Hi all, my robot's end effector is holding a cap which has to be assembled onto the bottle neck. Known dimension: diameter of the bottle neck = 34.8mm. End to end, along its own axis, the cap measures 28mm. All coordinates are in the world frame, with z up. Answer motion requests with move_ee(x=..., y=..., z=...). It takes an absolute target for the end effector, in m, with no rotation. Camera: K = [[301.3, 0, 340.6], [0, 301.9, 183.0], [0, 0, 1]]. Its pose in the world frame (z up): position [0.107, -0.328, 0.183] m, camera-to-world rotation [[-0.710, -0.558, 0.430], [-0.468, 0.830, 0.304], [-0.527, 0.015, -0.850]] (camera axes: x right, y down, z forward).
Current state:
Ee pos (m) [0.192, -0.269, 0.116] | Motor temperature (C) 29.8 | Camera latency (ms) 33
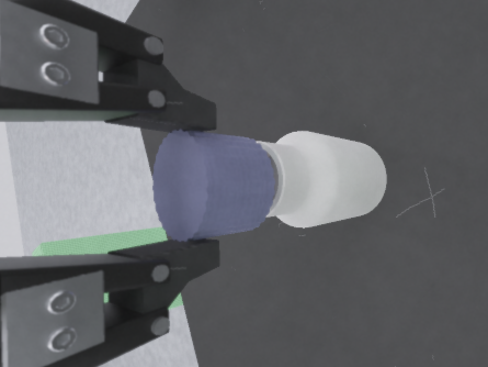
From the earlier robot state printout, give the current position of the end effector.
[0.192, -0.269, 0.116]

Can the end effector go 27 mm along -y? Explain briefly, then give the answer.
Now at [0.192, -0.269, 0.116]
Move by [0.000, -0.027, 0.000]
x: 0.192 + 0.000 = 0.192
y: -0.269 - 0.027 = -0.296
z: 0.116 + 0.000 = 0.116
So: move_ee(x=0.192, y=-0.296, z=0.116)

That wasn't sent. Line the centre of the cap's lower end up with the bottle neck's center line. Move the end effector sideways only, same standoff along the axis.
move_ee(x=0.194, y=-0.270, z=0.116)
